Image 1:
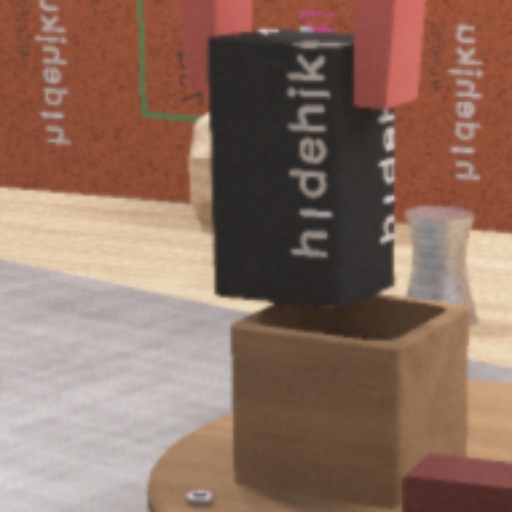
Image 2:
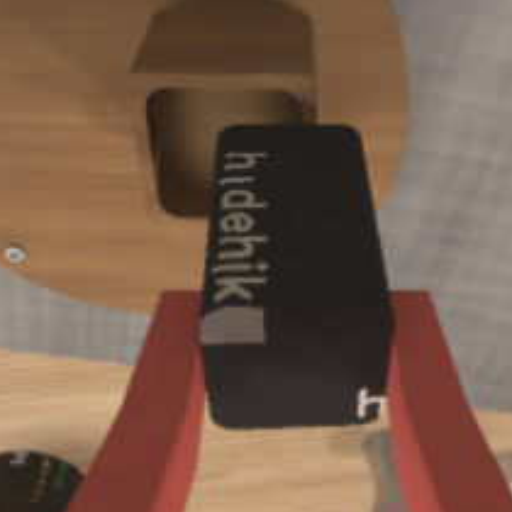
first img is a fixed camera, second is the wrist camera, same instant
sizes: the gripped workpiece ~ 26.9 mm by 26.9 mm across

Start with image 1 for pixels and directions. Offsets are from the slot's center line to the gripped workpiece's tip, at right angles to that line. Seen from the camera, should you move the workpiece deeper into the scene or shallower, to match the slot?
Shallower
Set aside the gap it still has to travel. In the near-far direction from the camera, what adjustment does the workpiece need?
Move it nearer the camera.
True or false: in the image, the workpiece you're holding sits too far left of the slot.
True
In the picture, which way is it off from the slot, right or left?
left
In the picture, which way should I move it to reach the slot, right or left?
right
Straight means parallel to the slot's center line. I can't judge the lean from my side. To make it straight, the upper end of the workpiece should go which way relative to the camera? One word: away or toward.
toward
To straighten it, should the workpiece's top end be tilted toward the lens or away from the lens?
Toward the lens, 3 degrees.
